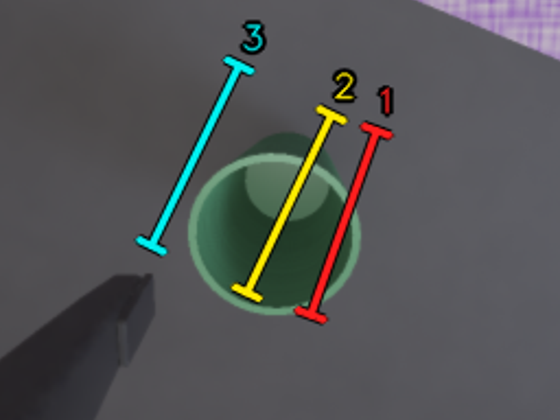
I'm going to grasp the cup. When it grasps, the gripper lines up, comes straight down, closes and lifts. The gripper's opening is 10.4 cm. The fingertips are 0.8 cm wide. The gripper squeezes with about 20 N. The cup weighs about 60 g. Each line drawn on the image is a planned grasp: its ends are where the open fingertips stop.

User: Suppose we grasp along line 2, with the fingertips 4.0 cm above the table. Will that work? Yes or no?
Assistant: Yes
